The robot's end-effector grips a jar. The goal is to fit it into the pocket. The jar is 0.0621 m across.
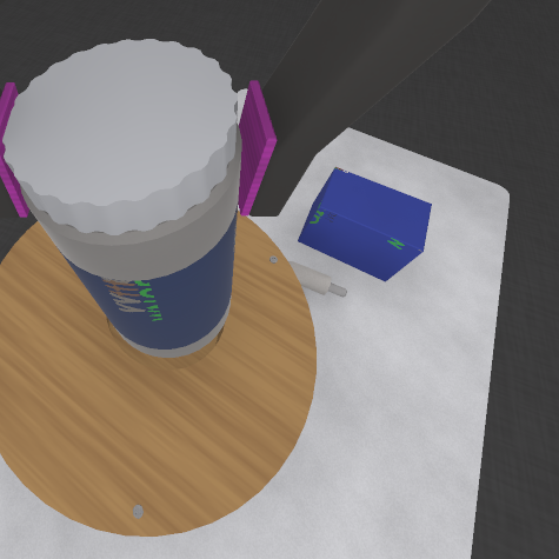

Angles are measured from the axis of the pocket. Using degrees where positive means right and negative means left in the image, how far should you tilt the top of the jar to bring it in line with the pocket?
9°

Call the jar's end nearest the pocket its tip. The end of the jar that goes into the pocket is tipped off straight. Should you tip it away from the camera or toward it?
toward

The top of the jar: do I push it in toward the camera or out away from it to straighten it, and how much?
Out away from the camera, 2 degrees

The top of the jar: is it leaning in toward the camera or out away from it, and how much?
In toward the camera, 2 degrees
